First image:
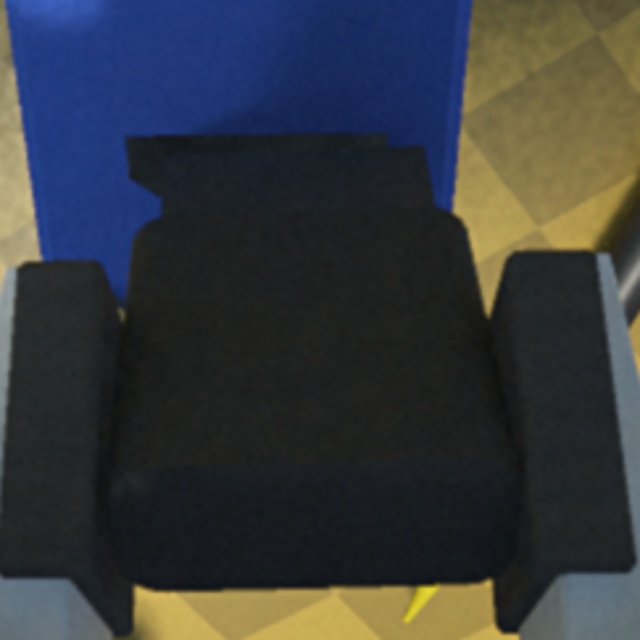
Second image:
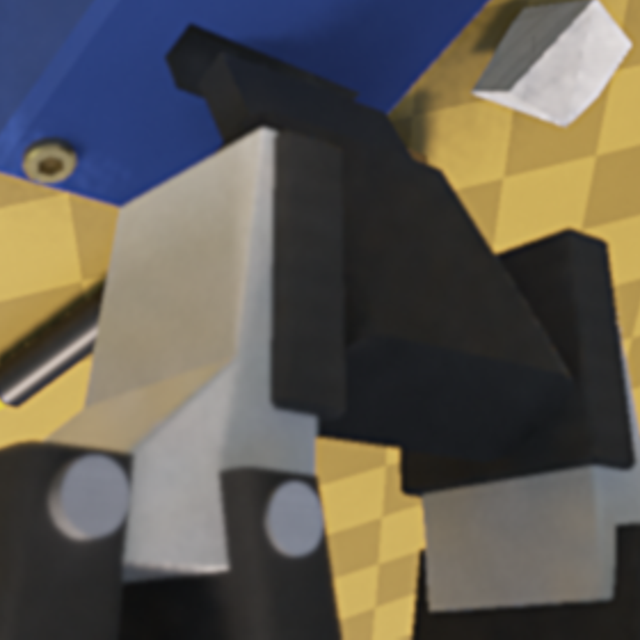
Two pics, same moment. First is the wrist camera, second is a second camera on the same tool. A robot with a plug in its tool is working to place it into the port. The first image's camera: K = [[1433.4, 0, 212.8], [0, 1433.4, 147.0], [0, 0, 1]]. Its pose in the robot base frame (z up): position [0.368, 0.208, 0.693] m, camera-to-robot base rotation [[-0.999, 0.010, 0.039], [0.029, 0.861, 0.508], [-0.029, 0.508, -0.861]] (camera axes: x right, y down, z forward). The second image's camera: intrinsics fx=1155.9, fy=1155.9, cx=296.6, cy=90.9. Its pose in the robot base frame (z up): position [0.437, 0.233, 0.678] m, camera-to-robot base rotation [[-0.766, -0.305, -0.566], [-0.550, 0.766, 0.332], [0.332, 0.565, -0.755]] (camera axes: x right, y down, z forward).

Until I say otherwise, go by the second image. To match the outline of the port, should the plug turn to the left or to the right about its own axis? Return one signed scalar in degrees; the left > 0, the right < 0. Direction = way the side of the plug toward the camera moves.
-1.5
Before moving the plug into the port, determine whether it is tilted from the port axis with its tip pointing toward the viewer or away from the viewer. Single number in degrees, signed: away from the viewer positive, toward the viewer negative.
2.1
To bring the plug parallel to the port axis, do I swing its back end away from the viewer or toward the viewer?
Away
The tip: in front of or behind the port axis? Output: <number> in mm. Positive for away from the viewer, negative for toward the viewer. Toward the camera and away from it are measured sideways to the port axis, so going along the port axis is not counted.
2.7
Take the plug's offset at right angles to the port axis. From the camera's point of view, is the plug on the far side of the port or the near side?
The far side
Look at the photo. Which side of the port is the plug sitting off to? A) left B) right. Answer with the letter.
B
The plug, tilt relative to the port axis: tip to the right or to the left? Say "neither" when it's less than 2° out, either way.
Left
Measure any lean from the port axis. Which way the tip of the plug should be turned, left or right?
It should be turned to the right.
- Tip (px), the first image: [295, 183]
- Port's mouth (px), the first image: [256, 169]
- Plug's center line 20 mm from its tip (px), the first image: [303, 325]
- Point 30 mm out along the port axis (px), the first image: [256, 415]
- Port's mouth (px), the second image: [258, 85]
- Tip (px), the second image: [287, 107]
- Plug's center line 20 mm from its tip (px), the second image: [351, 232]
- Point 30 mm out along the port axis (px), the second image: [337, 298]
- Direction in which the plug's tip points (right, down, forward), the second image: [-0.32, -0.60, 0.73]
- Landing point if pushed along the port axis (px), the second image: [283, 95]
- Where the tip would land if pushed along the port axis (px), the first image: [294, 169]
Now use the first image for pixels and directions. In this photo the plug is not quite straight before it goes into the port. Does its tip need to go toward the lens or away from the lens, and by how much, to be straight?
Toward the lens, 4.3°
